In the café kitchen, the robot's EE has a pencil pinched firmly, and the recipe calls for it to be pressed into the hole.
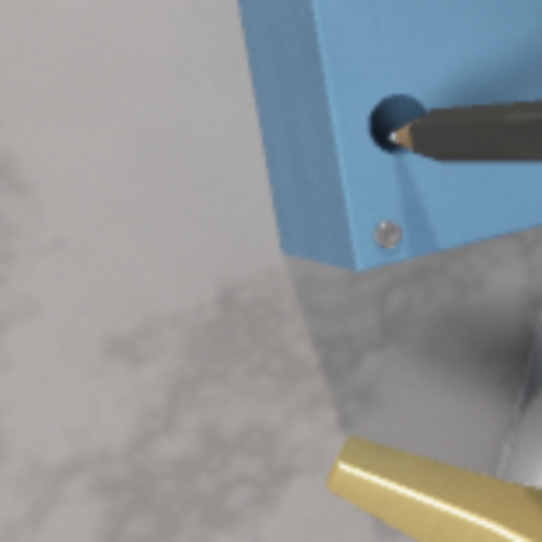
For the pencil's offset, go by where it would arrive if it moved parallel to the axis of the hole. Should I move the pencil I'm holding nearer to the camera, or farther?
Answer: I should move it farther.

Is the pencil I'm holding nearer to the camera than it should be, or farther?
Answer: It's nearer than it should be.

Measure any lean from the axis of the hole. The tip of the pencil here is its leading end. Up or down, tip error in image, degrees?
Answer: Down 1.6°

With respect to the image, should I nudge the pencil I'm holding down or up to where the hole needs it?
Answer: up

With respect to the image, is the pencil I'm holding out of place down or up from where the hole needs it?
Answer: down

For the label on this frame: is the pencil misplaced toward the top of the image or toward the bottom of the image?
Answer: Bottom

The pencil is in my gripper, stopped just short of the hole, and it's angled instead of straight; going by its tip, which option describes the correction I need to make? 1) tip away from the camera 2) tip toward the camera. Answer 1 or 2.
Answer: 2
